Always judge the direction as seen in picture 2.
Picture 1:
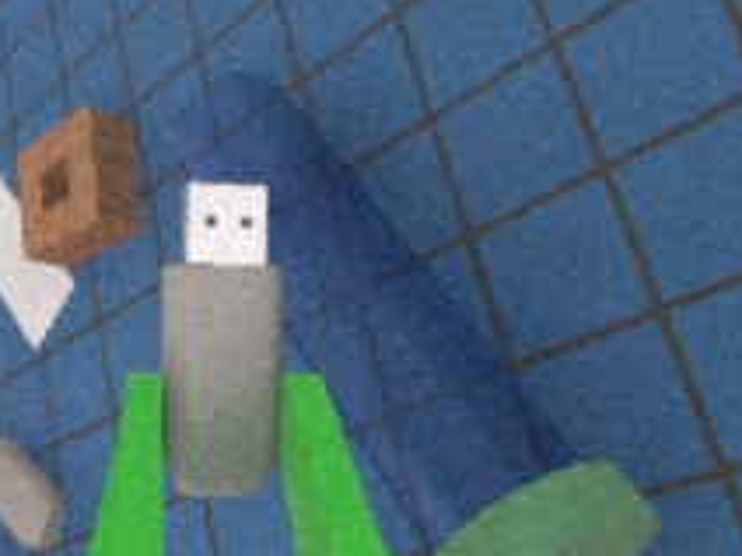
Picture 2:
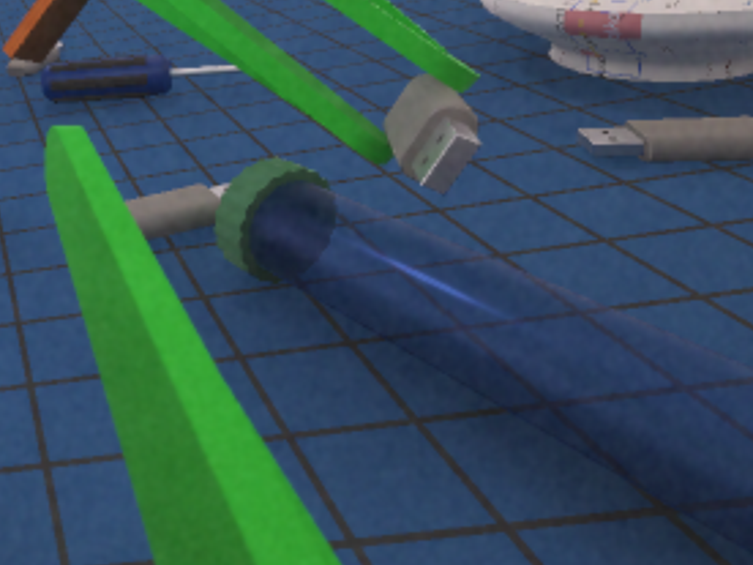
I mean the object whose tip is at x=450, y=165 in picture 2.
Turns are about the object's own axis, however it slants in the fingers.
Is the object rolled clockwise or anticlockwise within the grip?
anticlockwise
